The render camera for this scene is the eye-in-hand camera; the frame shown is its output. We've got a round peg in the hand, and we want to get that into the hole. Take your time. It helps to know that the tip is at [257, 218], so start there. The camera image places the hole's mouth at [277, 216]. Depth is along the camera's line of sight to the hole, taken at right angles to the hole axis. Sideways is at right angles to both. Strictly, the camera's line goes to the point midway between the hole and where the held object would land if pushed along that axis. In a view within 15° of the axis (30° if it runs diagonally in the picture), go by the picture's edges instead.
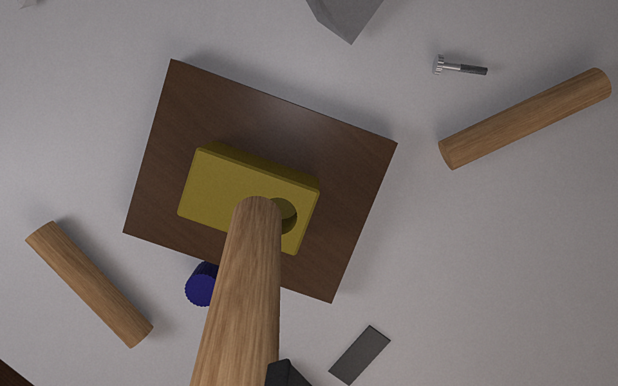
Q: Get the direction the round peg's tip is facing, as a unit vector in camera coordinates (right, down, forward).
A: [-0.05, -0.41, 0.91]
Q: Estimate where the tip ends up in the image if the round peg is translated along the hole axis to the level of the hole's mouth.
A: [270, 188]
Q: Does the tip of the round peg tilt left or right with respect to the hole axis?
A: Left
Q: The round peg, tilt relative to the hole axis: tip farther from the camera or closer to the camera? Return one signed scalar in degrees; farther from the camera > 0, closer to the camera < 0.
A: -9
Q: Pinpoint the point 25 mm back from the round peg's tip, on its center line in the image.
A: [253, 244]
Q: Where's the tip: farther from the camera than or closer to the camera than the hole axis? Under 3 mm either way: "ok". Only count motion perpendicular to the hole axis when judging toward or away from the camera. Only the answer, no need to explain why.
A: Closer
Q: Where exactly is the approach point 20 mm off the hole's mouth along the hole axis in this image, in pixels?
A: [275, 225]
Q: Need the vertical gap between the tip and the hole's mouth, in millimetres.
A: 68.0
